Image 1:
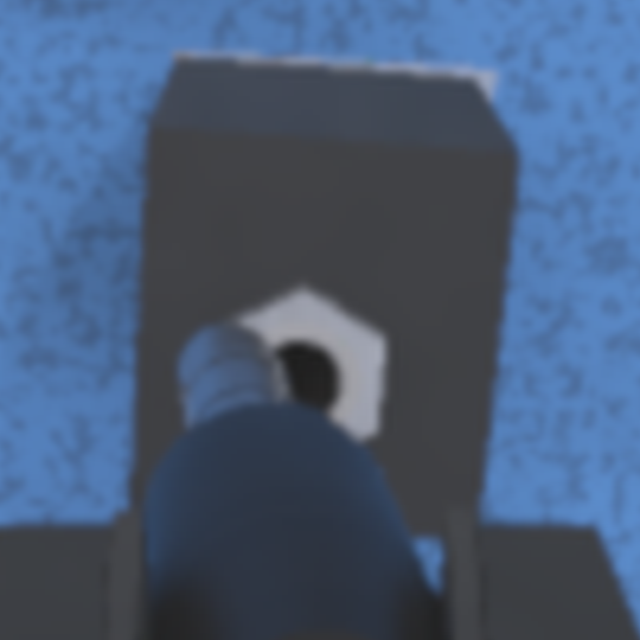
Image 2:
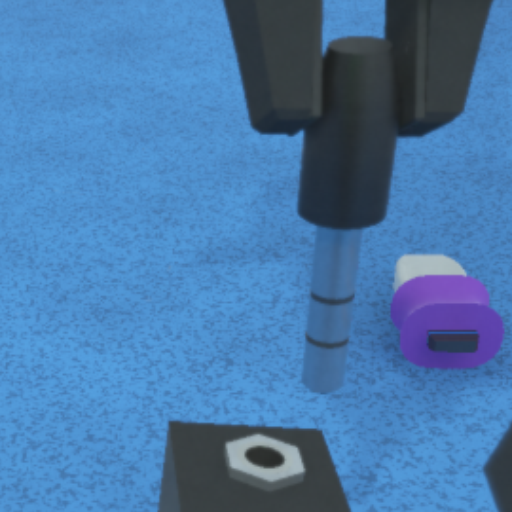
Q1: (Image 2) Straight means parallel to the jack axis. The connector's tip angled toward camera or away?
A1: away
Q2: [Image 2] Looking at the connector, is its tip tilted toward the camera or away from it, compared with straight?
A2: away
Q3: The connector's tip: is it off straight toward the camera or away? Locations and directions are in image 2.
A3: Away, by 5°.
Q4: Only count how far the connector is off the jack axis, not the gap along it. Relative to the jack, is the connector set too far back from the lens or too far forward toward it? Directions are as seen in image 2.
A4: Too far forward toward the lens, 5.3 mm.
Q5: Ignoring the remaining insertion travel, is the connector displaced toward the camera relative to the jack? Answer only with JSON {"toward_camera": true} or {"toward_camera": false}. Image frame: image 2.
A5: {"toward_camera": true}
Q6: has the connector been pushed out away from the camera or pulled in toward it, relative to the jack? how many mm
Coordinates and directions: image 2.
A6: pulled in toward the camera, 5.3 mm
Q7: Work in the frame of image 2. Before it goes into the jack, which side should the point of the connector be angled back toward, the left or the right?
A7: It should be angled back toward the left.
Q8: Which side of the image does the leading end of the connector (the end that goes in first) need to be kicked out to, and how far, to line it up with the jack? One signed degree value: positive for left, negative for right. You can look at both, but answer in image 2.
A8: 4°
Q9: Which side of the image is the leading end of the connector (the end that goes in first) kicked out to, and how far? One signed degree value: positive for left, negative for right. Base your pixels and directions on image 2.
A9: -4°
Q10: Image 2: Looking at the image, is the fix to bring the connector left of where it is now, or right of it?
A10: The fix is to bring it left.
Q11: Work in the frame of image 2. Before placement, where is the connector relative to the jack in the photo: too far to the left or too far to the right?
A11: It's too far to the right.
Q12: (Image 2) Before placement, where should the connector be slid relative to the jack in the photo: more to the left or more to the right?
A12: It should be slid more to the left.
